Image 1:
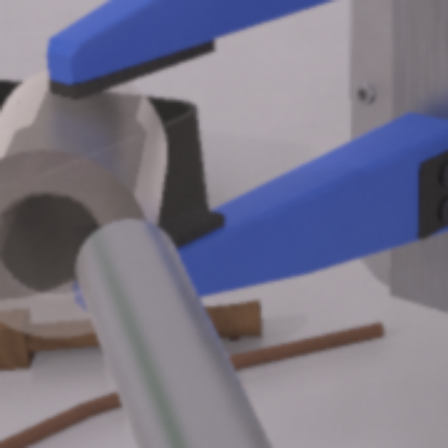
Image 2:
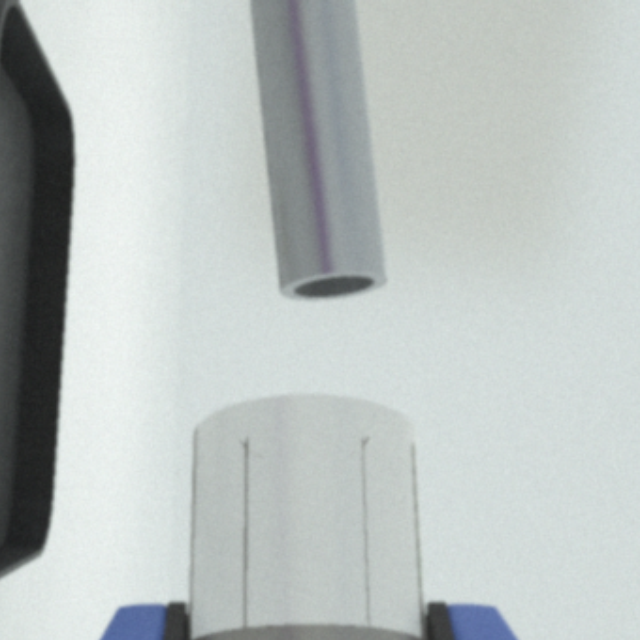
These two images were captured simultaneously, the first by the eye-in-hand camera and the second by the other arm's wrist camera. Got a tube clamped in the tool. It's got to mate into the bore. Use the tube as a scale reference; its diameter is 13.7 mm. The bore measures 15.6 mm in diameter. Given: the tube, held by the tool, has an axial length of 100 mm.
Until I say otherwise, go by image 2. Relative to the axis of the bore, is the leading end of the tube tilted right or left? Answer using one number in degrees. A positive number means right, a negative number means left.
5
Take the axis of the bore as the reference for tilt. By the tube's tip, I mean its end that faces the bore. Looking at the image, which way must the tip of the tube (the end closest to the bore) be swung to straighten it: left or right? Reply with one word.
left
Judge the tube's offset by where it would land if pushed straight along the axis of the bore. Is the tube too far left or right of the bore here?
right
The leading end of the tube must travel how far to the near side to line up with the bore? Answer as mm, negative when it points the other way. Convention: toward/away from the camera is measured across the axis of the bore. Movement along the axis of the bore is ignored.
-12.3
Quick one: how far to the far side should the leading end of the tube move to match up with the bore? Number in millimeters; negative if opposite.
12.3
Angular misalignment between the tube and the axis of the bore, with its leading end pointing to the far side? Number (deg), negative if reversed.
16
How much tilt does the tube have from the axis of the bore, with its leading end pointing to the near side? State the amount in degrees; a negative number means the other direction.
-16
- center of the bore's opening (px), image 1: x=50, y=247
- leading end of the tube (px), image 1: x=127, y=265
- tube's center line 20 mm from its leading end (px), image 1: x=159, y=343
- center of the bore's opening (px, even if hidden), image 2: x=304, y=438
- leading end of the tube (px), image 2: x=333, y=286
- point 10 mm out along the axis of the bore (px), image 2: x=303, y=370
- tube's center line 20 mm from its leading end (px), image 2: x=317, y=134
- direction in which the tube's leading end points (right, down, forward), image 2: [0.10, 0.99, -0.09]
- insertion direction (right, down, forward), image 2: [0.00, 0.94, -0.35]
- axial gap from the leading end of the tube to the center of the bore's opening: 15.7 mm
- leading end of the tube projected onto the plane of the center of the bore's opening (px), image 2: x=336, y=401
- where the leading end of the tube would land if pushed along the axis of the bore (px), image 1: x=135, y=221
